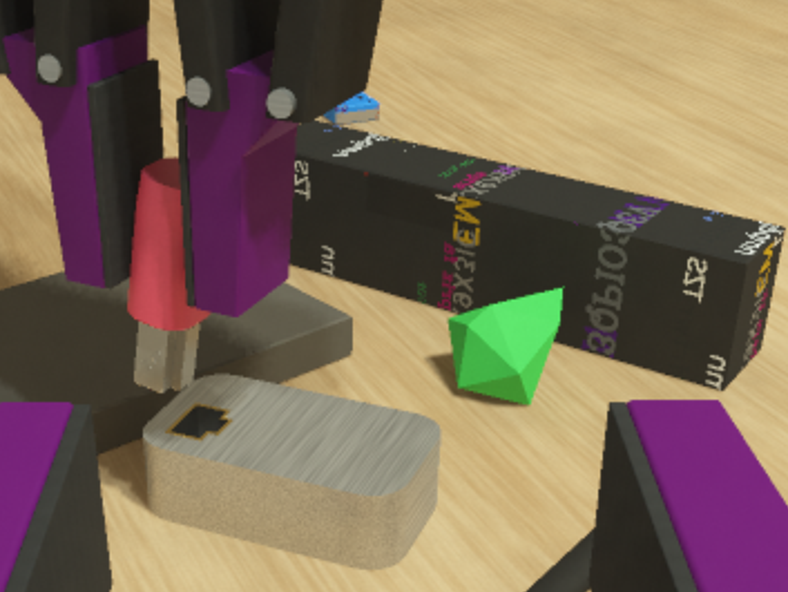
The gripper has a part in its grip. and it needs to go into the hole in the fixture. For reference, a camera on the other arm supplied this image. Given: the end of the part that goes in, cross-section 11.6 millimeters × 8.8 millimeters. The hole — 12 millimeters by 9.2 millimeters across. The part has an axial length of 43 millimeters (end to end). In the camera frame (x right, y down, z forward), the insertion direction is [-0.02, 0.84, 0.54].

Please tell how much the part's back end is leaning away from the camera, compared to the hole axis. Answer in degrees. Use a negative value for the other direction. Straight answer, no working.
-2.0

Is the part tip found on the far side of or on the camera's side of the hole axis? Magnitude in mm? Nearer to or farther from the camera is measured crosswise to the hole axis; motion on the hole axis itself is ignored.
camera's side, 3.6 mm

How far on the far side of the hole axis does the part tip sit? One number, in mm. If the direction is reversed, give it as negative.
-3.6
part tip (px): [163, 377]
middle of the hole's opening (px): [198, 421]
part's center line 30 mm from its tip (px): [177, 240]
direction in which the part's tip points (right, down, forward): [-0.17, 0.82, 0.54]
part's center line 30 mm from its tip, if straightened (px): [152, 237]
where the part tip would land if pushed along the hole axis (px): [167, 432]
